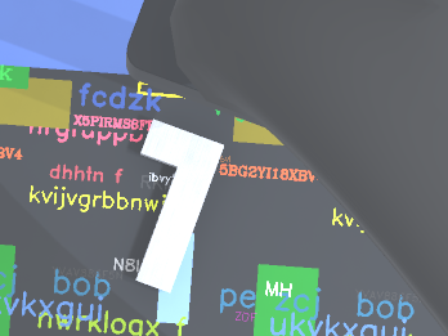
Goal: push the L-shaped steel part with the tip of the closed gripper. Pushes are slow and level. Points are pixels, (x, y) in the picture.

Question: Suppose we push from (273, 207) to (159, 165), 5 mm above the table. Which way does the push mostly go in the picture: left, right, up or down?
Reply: left

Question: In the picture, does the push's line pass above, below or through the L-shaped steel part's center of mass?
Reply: Above it

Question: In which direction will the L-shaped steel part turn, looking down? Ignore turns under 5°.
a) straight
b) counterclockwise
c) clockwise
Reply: b
